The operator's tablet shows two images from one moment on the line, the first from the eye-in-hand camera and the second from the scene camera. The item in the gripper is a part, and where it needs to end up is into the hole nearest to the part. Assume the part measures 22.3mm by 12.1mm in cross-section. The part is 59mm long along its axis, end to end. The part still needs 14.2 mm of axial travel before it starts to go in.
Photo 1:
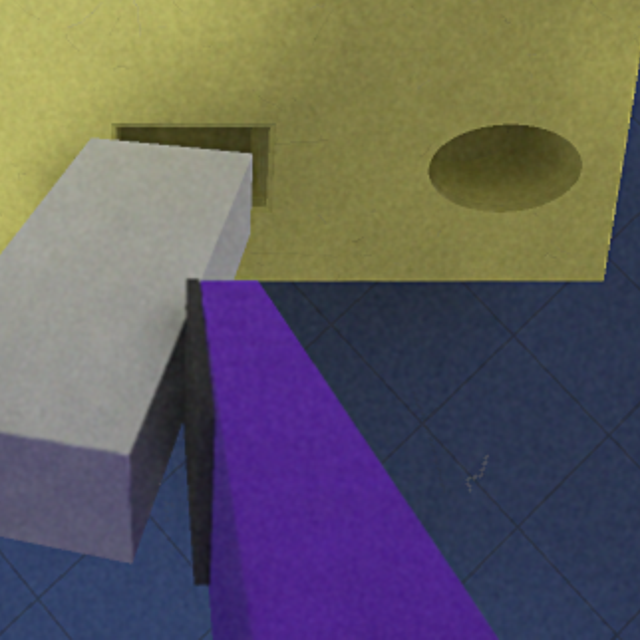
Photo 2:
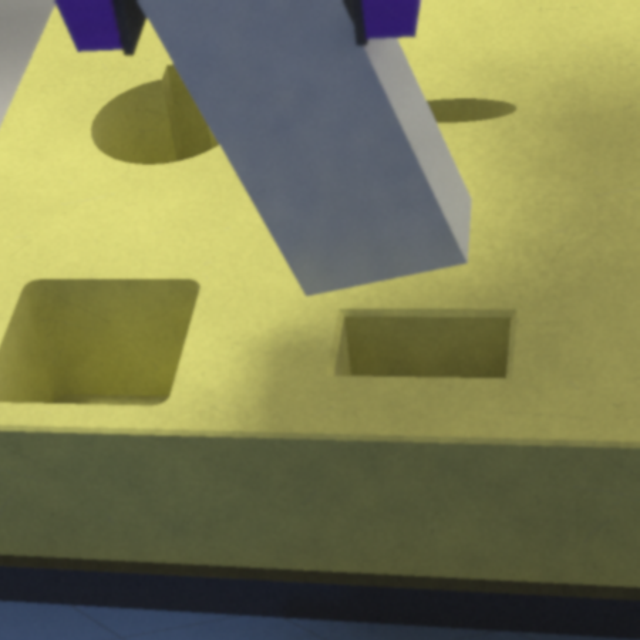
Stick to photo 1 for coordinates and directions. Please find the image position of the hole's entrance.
[192, 169]
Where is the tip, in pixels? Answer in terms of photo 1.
[170, 185]
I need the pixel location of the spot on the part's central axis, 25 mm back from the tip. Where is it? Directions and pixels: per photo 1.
[118, 280]
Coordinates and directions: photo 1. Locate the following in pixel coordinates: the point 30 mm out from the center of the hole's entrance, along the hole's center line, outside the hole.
[204, 249]
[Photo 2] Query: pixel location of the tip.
[388, 249]
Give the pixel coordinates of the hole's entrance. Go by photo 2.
[422, 342]
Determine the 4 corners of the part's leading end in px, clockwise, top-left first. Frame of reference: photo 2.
[315, 235], [472, 200], [467, 264], [306, 297]
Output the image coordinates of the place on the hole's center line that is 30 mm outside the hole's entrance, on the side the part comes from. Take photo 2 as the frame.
[407, 163]
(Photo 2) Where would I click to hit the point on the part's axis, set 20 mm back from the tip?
[333, 141]
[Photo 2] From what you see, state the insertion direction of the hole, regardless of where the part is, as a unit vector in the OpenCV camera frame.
[0.20, 0.75, 0.63]
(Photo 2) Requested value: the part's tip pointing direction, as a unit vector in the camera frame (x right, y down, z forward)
[0.47, 0.65, 0.60]
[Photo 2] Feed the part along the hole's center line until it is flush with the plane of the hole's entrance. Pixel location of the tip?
[396, 329]
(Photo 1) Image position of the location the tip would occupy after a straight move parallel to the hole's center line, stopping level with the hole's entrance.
[168, 152]
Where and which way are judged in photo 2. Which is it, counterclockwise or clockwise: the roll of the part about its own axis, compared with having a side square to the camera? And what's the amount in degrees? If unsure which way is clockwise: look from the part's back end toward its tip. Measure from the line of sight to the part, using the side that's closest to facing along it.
22° clockwise
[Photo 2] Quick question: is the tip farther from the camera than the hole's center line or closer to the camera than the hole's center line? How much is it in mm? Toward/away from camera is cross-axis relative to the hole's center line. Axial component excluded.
3.1 mm farther
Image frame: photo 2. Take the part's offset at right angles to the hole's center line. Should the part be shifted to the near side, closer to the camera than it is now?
Yes
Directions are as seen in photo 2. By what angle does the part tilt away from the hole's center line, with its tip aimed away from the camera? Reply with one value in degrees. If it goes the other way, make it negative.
4
